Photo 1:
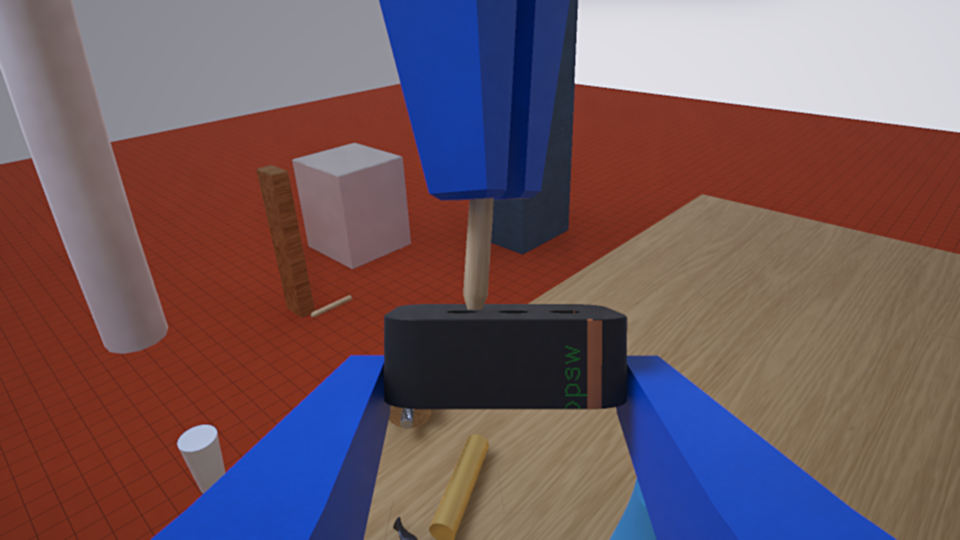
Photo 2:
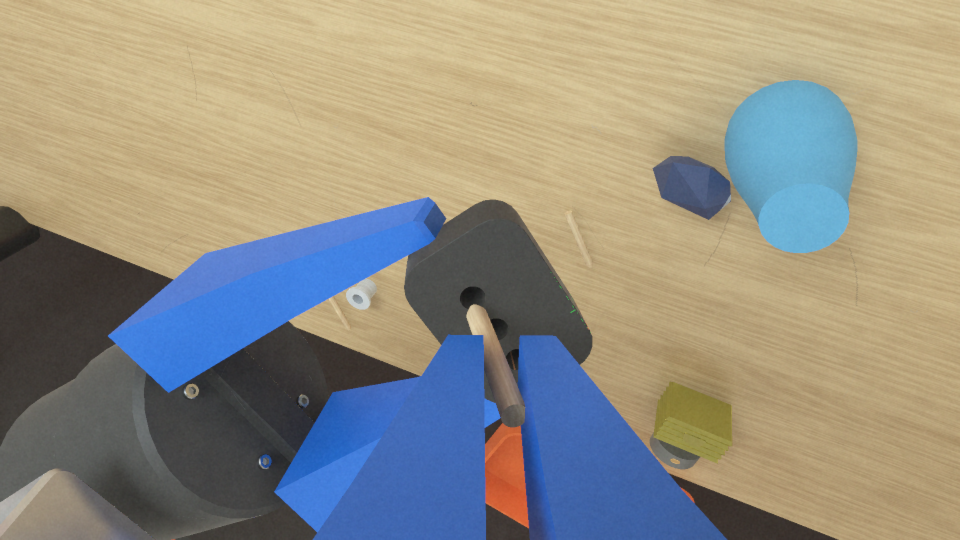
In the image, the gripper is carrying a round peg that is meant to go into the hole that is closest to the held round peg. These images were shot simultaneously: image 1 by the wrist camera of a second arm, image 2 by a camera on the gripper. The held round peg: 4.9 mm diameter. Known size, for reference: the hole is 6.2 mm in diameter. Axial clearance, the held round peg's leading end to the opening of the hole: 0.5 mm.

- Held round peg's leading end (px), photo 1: [474, 309]
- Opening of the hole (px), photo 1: [461, 311]
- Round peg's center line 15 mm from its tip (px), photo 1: [479, 234]
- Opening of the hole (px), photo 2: [472, 298]
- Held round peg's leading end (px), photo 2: [474, 309]
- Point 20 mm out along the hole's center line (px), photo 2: [478, 340]
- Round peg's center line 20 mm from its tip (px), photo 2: [491, 353]
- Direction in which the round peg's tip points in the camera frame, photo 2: [-0.18, -0.38, 0.91]
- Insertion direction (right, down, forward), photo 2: [-0.07, -0.38, 0.92]
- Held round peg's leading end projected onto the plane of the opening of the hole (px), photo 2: [474, 308]
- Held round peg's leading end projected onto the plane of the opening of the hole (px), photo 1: [474, 312]
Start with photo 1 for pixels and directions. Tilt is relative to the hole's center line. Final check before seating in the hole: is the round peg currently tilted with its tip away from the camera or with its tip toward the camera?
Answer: It is tilted with its tip 5° toward the camera.
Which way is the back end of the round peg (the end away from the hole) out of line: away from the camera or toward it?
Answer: Away from the camera
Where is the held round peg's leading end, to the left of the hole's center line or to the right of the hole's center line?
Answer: Right
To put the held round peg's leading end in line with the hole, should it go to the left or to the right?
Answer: Left
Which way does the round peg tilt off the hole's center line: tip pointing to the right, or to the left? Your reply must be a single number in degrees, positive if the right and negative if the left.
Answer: -4
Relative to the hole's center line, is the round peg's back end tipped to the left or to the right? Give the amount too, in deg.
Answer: 4° right
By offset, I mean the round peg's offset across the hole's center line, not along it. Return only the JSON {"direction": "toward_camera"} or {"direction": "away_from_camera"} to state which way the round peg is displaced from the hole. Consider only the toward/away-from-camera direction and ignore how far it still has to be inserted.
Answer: {"direction": "toward_camera"}
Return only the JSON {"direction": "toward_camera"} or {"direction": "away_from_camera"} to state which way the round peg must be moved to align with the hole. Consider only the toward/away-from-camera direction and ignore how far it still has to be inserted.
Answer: {"direction": "away_from_camera"}
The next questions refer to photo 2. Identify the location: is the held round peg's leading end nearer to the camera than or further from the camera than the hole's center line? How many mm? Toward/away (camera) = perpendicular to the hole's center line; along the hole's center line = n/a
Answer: 2.8 mm further
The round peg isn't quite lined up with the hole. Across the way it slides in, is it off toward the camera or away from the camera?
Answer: away
